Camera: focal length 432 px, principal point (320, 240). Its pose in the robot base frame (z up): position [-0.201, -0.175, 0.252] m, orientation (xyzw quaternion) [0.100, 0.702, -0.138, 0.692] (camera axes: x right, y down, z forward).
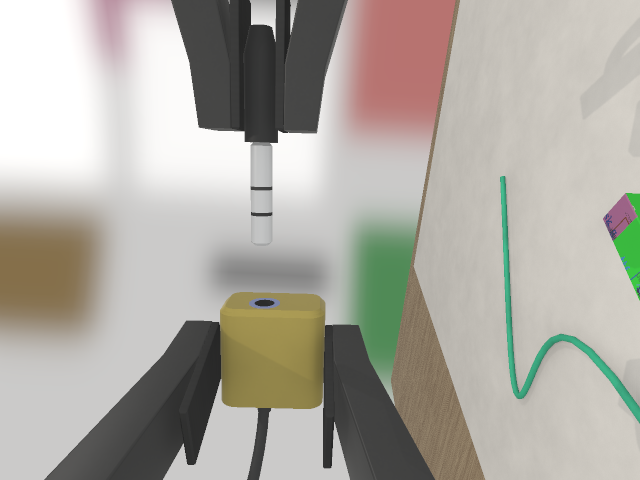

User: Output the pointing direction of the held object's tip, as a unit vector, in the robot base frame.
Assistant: [0.52, 0.86, -0.03]

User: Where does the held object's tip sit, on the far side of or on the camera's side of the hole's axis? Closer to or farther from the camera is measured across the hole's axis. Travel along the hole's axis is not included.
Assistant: Camera's side

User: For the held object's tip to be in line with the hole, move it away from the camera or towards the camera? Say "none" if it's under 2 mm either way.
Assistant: Away

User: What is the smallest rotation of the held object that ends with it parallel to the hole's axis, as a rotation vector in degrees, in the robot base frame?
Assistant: [0, 0, 0]

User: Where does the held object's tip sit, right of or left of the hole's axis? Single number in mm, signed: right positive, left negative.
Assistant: -0.9

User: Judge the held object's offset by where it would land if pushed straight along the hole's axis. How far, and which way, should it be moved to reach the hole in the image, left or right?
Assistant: 0.9 mm right

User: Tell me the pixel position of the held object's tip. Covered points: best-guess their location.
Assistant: (261, 244)

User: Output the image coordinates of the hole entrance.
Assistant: (264, 303)

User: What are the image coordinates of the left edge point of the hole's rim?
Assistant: (254, 303)

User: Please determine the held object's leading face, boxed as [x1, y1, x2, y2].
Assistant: [254, 242, 269, 246]

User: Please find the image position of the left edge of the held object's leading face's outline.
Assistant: (254, 244)

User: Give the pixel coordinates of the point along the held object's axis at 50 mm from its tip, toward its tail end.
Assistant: (261, 68)

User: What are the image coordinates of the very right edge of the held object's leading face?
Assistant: (269, 244)

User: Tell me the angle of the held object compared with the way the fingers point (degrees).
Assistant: 0°

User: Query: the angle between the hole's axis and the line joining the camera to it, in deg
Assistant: 70°

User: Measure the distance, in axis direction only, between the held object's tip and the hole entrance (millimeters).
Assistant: 21.9 mm

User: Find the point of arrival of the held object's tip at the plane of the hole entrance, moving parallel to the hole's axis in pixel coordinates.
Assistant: (261, 313)
